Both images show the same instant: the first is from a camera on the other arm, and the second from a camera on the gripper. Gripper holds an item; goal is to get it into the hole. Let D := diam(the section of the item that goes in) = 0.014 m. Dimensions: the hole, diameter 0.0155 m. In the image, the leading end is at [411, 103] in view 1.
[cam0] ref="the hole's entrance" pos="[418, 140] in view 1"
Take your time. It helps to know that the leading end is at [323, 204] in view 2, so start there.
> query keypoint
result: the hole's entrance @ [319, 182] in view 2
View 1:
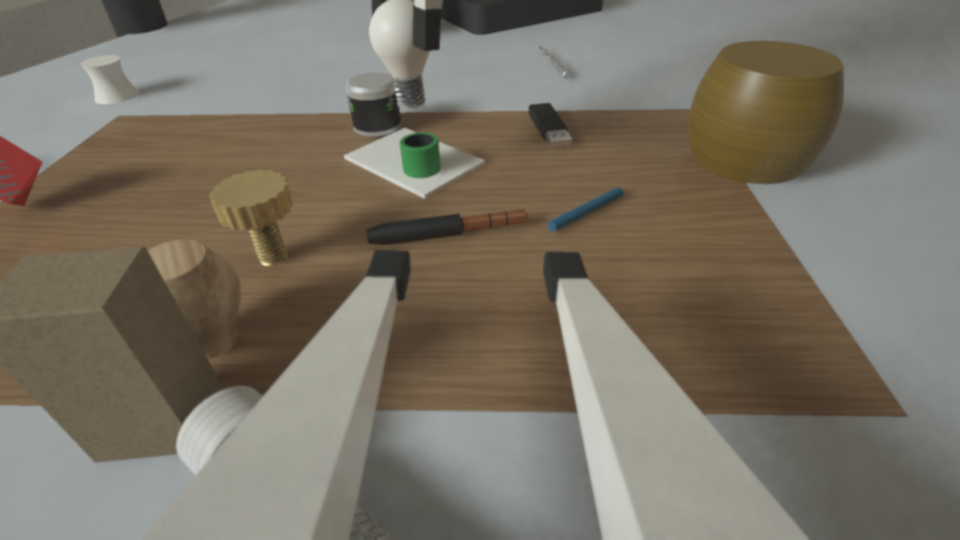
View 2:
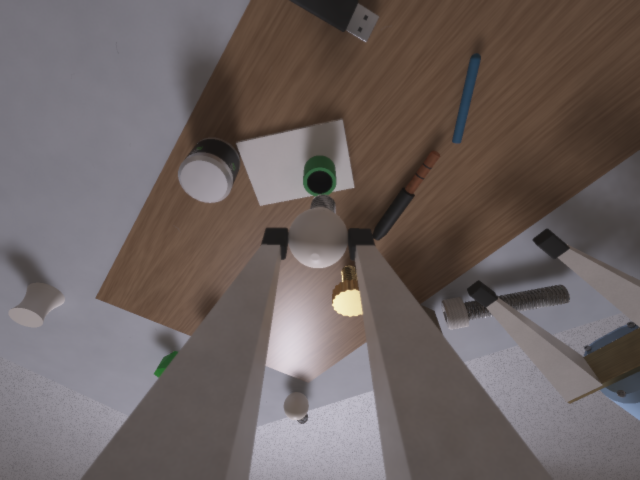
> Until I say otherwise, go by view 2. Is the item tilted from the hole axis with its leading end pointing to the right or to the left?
right
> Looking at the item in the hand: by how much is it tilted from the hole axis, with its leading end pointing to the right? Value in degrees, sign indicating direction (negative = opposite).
5
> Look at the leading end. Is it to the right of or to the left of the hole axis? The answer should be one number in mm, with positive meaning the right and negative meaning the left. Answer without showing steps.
2.0
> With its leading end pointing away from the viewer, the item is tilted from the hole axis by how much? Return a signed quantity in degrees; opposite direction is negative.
1
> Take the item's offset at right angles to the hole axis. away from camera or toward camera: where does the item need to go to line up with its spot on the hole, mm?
toward camera, 2.7 mm
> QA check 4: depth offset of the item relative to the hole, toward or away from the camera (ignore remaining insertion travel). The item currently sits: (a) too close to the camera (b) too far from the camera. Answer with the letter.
b
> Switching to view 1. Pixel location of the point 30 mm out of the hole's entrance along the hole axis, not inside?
[412, 81]
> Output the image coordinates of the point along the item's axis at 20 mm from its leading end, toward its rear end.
[405, 60]
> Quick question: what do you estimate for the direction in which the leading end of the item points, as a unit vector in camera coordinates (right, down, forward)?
[0.07, 0.82, 0.57]
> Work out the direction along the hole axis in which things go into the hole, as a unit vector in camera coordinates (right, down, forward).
[0.03, 0.77, 0.64]
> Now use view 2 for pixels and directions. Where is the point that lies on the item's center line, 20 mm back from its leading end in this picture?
[320, 225]
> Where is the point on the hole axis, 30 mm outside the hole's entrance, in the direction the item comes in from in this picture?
[319, 209]
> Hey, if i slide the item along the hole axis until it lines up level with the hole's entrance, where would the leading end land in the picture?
[323, 186]
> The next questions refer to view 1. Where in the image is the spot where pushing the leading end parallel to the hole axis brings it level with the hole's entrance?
[416, 143]
